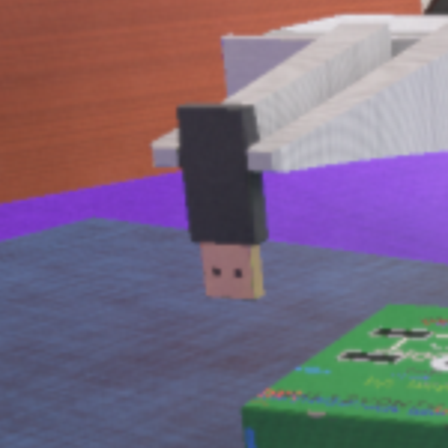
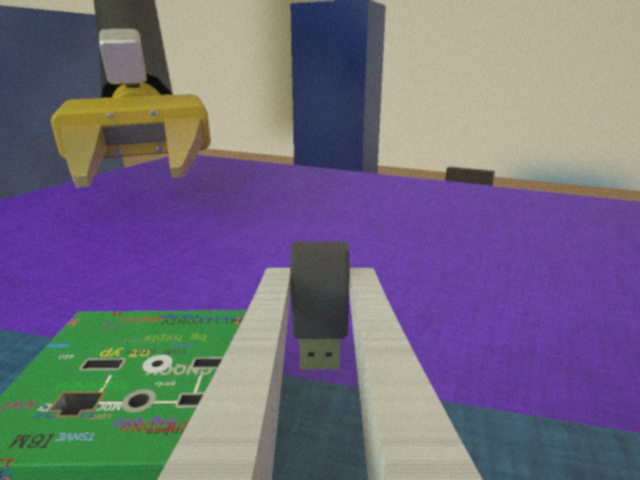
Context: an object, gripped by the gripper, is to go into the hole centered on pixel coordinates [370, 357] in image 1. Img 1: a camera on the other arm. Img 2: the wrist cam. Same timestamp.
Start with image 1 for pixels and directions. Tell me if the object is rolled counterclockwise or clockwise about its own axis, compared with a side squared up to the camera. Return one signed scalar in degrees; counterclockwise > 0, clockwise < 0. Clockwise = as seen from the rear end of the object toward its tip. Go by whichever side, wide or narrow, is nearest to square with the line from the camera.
-30
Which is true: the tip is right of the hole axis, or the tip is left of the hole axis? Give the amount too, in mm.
Left, 27 mm
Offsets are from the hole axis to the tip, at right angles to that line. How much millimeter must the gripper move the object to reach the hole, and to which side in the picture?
27 mm to the right
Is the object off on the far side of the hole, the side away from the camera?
Yes
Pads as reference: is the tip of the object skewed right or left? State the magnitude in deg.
0°
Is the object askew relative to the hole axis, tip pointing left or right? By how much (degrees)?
0°
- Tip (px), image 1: (235, 296)
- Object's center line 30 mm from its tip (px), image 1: (220, 155)
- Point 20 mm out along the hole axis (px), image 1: (363, 261)
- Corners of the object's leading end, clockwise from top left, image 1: (205, 297), (216, 292), (264, 295), (255, 300)
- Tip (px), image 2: (320, 365)
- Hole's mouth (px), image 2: (212, 362)
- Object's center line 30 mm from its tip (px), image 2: (319, 278)
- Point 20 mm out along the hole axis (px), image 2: (206, 311)
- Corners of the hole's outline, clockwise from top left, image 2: (195, 358), (231, 358), (229, 367), (192, 367)
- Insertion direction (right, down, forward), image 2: [0.00, 0.93, 0.38]
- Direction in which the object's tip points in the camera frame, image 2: [0.00, 0.92, 0.39]
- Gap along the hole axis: 8 mm
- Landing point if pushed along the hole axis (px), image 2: (320, 385)
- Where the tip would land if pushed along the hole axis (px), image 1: (239, 330)
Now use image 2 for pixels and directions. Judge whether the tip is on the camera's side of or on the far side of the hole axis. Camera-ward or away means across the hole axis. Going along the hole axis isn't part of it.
Camera's side
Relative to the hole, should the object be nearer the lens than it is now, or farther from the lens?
Farther
